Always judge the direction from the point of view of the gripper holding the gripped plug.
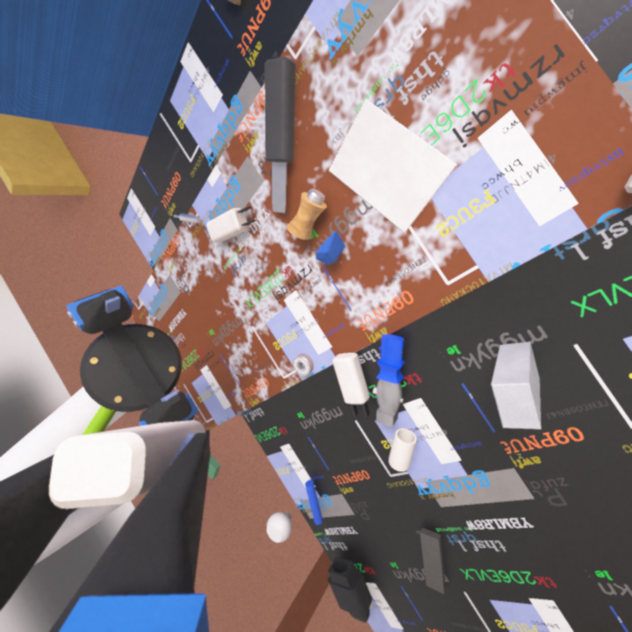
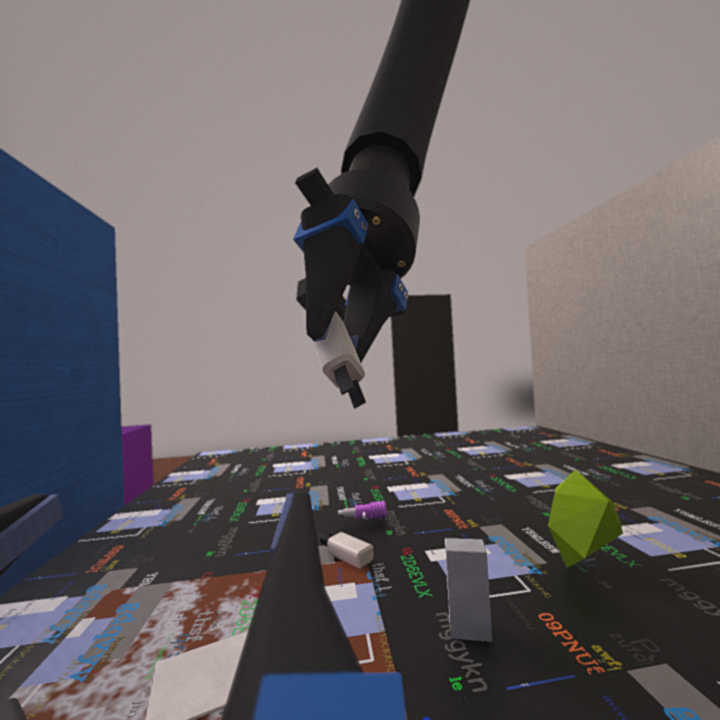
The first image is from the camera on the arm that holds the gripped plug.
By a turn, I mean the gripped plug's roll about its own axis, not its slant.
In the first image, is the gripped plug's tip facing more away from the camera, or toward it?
away
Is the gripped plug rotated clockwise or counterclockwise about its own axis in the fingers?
counterclockwise
